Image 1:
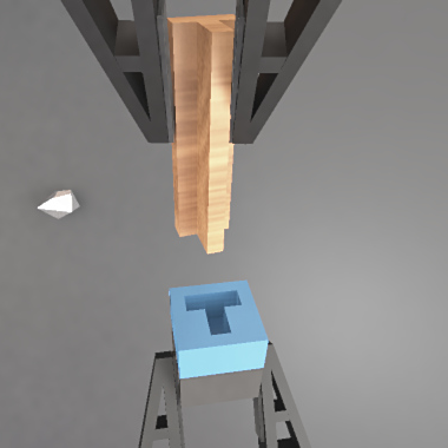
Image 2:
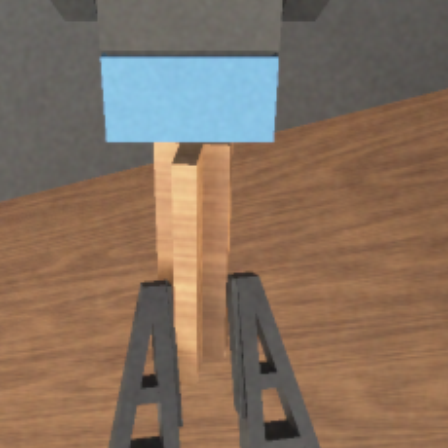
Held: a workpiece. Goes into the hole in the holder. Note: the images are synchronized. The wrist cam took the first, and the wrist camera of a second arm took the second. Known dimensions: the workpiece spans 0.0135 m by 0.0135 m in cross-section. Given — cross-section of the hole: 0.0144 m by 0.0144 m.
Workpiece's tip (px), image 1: (206, 236)
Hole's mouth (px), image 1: (215, 312)
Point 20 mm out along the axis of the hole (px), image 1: (218, 250)
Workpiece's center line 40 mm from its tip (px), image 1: (210, 71)
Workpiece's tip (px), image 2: (189, 148)
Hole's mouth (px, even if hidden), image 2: (190, 112)
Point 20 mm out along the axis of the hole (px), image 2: (190, 233)
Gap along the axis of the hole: 12 mm
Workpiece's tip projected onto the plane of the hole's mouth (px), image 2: (189, 77)
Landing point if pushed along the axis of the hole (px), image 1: (206, 272)
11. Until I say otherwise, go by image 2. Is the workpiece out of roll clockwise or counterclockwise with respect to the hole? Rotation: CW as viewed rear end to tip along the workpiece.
Counterclockwise
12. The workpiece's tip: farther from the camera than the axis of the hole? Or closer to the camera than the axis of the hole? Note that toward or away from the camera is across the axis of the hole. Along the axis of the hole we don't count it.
Farther
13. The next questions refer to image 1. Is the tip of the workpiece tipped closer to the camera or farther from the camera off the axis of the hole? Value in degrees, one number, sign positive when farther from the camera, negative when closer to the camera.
0
